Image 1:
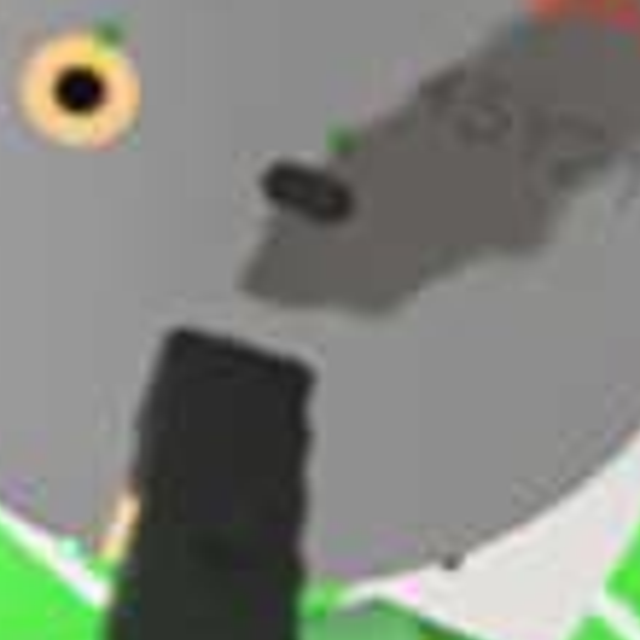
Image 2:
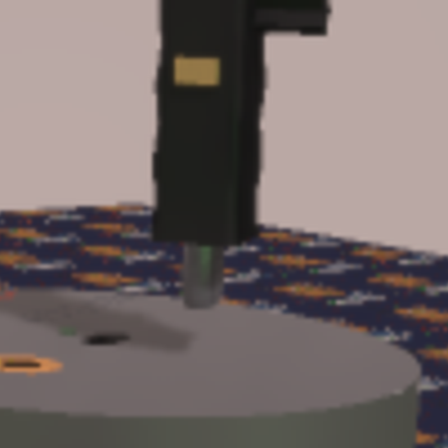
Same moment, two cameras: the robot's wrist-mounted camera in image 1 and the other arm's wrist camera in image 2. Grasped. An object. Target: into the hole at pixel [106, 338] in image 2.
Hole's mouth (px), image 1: (308, 195)
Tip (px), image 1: (230, 352)
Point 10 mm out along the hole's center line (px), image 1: (310, 252)
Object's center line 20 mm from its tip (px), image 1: (215, 488)
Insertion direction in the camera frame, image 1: [0.01, -0.28, 0.96]
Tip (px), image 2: (201, 304)
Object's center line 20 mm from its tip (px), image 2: (209, 130)
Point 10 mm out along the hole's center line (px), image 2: (110, 254)
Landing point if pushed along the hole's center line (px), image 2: (198, 354)
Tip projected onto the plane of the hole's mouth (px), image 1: (231, 317)
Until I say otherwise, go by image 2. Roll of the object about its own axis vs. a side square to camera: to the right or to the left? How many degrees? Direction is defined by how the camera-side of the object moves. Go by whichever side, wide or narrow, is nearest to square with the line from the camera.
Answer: Unclear from this view: probably between 39° left and 7° left. I'd look again from closer, or from another side.
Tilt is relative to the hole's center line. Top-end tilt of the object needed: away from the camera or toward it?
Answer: The top end needs tilting 2° away from the camera.
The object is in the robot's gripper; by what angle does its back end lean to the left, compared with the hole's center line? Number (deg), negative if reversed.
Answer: +1
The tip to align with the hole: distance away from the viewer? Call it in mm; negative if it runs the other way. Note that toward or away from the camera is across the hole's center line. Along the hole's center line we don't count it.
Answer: +6
